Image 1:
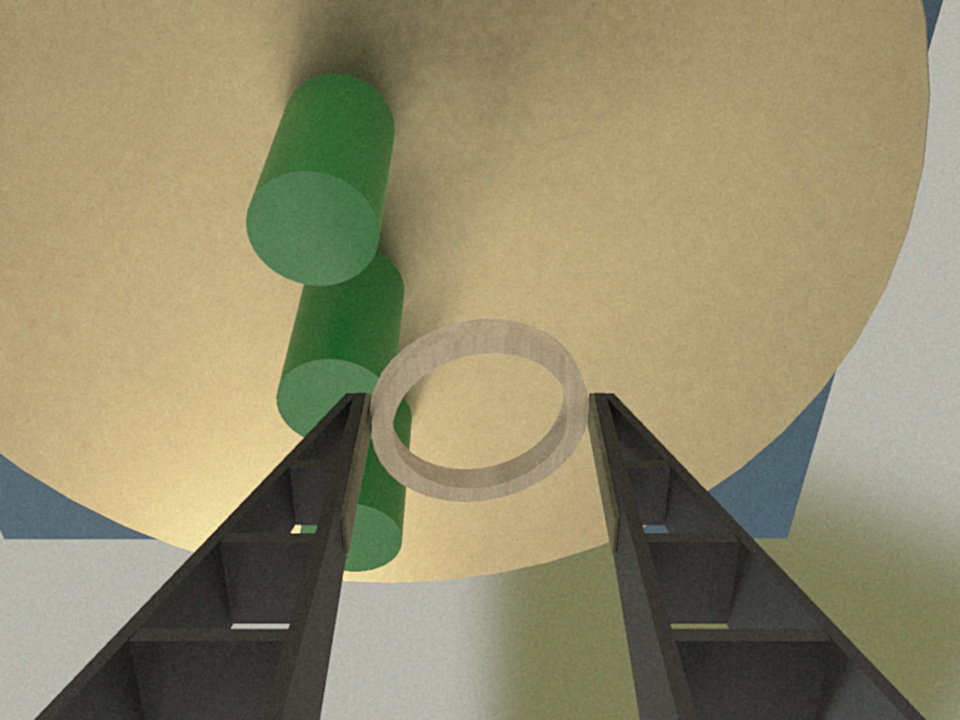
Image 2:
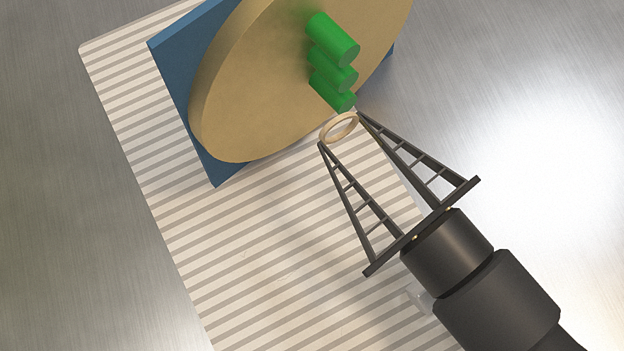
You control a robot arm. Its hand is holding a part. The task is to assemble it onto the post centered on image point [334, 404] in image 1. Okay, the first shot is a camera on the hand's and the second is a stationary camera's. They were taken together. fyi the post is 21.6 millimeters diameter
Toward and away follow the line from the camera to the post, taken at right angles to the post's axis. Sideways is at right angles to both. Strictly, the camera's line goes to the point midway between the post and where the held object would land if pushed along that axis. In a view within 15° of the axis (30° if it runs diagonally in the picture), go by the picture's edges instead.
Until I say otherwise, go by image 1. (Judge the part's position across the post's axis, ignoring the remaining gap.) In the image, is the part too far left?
No

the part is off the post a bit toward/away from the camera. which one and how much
toward, 18 mm

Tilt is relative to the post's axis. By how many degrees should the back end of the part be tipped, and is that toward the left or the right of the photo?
9°, toward the left.
